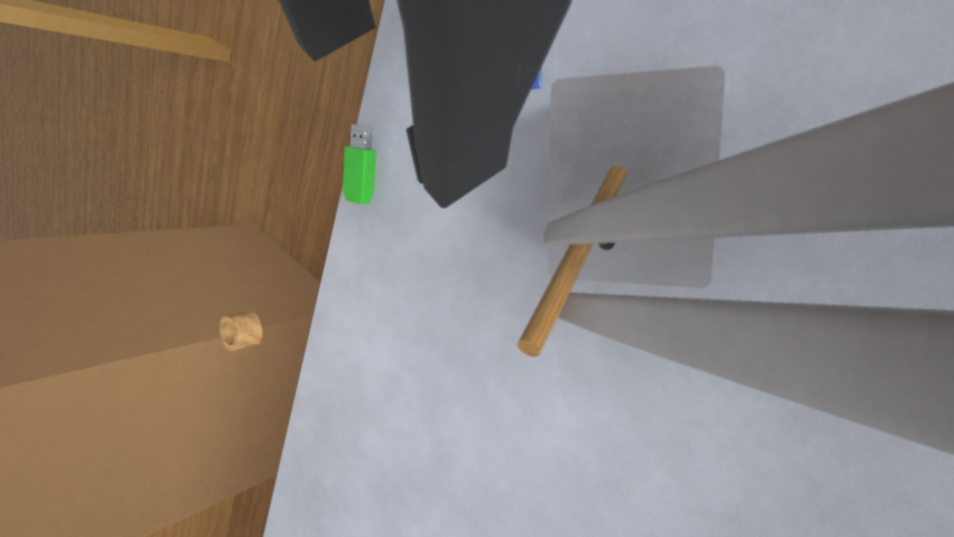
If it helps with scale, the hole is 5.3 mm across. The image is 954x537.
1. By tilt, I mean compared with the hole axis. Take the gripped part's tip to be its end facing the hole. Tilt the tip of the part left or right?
Left
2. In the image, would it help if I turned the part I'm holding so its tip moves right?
No
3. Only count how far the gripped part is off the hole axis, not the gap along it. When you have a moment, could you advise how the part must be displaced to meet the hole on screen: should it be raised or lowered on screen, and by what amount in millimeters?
Lowered, 20.6 mm
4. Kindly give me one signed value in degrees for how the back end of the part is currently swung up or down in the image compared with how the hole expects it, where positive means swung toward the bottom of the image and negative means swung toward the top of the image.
+33.8°
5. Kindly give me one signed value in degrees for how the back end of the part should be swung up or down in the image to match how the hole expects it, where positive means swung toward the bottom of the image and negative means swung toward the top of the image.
-33.8°
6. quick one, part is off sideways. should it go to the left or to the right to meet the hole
to the left
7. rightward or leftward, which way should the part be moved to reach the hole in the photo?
leftward
